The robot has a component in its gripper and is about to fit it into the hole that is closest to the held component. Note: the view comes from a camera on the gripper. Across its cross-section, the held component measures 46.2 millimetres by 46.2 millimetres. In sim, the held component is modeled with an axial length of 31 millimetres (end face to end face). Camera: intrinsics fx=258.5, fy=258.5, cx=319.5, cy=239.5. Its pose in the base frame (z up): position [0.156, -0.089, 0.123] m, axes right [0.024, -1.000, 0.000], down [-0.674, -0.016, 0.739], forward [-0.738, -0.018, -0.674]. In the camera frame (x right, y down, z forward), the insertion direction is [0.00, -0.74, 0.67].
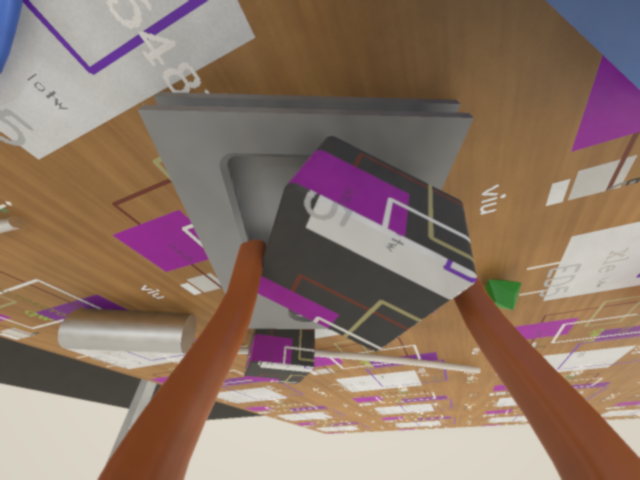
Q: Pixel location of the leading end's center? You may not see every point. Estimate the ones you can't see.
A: [362, 221]
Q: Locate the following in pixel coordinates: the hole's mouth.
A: [301, 216]
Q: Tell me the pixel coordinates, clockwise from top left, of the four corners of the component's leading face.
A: [329, 135], [462, 203], [386, 281], [291, 234]
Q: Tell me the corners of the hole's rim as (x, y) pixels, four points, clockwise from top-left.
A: [223, 158], [375, 161], [355, 256], [250, 254]
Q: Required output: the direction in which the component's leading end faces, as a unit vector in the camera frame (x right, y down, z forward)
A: [0.30, -0.62, 0.72]
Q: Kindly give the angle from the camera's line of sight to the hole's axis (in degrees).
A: 43°
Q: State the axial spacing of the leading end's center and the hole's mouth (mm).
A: 7.4 mm
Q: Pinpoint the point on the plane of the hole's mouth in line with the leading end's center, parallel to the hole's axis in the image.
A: [360, 207]
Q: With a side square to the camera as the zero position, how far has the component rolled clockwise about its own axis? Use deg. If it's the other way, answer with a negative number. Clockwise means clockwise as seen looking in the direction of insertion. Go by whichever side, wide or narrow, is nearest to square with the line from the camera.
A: 12
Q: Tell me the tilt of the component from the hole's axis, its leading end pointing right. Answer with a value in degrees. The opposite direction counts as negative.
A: 17
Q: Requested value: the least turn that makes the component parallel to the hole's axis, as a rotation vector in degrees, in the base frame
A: [18, -6, 0]
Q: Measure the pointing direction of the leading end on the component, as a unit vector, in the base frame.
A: [-0.11, -0.30, -0.95]
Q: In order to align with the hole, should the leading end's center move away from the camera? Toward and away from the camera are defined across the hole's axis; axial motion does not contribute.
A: Yes
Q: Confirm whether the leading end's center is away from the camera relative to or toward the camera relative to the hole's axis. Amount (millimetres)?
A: Toward, 3.2 mm
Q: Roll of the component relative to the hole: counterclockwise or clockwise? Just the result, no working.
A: Clockwise
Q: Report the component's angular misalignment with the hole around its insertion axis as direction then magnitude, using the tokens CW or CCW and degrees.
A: CW 18
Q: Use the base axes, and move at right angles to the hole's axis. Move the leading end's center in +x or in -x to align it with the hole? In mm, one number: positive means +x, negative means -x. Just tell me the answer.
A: -5.1
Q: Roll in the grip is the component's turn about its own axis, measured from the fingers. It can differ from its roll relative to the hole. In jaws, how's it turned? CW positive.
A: +19°
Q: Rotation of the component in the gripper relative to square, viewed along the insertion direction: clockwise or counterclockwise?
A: Clockwise
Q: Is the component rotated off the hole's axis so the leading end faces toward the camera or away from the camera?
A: Away
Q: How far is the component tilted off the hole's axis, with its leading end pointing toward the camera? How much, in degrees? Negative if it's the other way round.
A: -8
